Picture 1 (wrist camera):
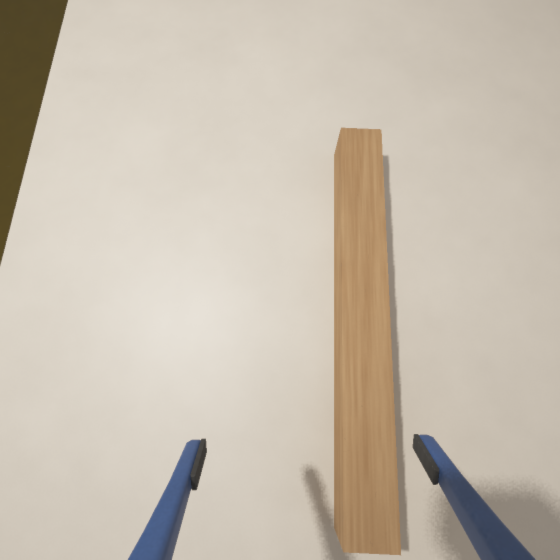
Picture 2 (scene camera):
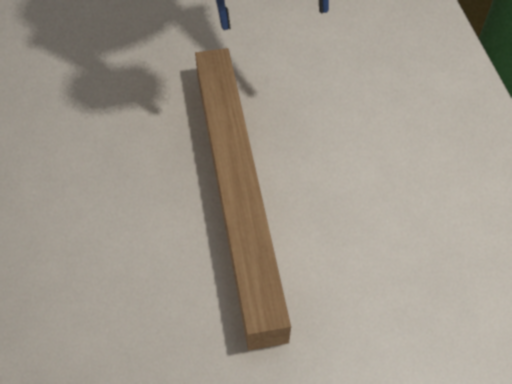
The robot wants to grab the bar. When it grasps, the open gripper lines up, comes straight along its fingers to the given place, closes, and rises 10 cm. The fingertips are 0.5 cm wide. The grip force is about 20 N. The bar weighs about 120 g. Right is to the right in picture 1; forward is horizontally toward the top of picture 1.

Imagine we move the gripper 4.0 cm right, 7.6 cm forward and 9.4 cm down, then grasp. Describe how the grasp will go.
It's held firmly, and lifts cleanly.

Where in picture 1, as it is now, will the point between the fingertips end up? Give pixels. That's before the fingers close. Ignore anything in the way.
(355, 285)

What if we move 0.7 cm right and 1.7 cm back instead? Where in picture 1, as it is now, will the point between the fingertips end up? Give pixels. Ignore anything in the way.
(335, 506)

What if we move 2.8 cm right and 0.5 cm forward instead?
(399, 424)

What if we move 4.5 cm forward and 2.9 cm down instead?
(301, 316)
